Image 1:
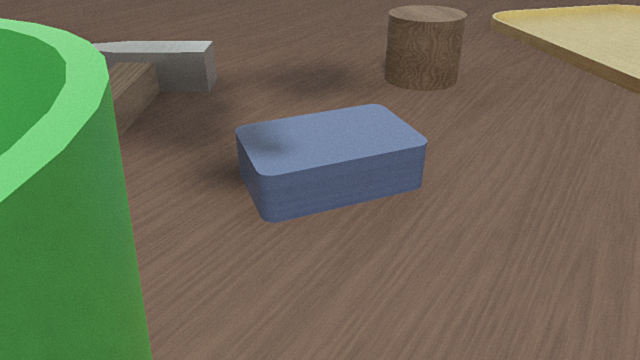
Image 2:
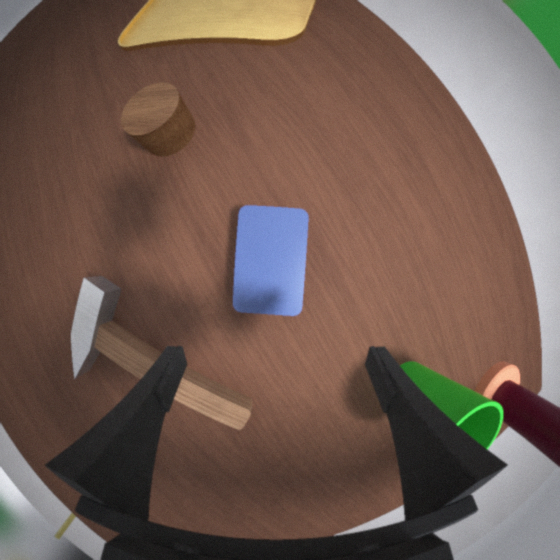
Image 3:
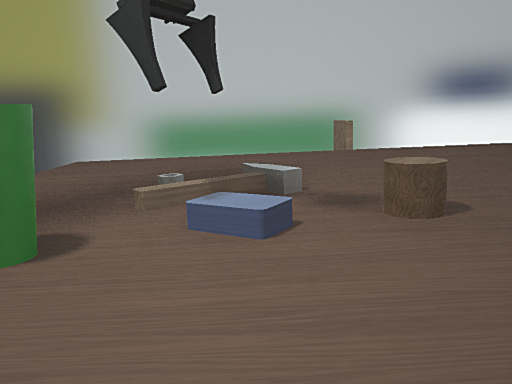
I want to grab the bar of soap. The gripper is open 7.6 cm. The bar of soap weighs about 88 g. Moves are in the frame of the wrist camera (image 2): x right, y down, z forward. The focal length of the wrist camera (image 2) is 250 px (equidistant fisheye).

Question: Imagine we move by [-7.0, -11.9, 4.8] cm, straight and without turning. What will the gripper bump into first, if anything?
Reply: Nothing

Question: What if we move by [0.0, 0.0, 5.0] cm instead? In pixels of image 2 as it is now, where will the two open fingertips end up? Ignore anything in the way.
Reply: [215, 331] and [339, 331]

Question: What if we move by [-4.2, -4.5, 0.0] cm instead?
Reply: [105, 250] and [266, 245]

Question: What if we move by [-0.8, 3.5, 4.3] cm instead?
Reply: [202, 388] and [326, 390]

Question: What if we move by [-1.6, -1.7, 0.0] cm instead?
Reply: [149, 312] and [330, 315]
